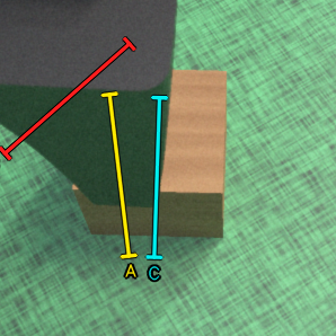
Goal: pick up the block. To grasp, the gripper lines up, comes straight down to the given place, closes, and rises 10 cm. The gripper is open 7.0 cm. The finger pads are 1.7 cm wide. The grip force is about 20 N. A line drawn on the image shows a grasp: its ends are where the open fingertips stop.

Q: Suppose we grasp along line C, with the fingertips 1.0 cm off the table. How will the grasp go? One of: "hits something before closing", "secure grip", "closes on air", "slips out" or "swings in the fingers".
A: secure grip
